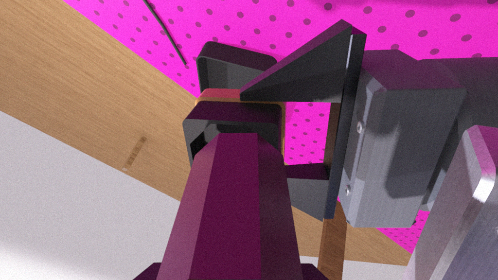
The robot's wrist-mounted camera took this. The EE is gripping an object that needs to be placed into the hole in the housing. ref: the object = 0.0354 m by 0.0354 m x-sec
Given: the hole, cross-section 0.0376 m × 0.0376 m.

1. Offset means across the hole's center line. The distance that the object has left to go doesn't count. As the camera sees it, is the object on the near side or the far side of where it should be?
the near side
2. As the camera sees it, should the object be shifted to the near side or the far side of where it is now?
the far side
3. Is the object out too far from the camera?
No
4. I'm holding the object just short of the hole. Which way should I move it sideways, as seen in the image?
Left.
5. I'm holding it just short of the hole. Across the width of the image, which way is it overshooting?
To the right.
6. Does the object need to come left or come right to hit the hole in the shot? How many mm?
Left, 4.2 mm
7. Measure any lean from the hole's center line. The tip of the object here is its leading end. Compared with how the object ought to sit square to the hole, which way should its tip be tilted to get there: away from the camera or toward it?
Toward it
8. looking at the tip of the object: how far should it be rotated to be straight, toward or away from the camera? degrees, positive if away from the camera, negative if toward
-3°
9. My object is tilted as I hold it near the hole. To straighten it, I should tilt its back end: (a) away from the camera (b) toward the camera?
a
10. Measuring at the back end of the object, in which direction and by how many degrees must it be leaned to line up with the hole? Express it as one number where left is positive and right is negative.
+9°
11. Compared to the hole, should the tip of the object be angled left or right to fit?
Right.
